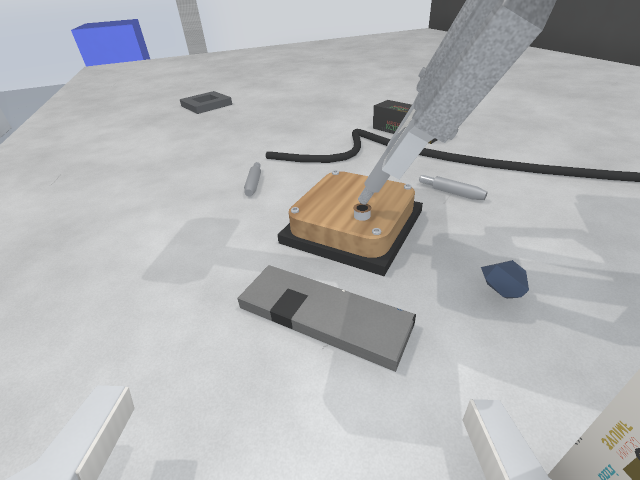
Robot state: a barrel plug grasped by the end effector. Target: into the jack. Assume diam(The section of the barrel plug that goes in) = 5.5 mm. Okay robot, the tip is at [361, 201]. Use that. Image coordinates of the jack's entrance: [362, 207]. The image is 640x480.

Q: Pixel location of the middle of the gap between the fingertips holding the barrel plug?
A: [393, 160]

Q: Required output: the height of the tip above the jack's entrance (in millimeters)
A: 1.0

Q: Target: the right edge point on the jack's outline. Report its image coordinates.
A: [368, 207]

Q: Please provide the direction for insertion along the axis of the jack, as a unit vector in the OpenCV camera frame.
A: [0.05, 0.79, 0.60]

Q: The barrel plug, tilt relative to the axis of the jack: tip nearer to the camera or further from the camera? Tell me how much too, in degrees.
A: 7.3° further

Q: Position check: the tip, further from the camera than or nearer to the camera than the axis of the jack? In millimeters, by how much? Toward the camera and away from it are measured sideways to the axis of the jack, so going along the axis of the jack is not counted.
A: 4.5 mm further

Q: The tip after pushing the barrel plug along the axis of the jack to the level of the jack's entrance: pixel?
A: [361, 203]

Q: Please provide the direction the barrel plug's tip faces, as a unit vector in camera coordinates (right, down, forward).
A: [-0.39, 0.62, 0.68]

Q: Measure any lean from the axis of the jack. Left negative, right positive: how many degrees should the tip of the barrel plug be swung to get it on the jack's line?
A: 27.0°

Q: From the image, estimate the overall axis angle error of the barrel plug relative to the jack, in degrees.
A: 27.9
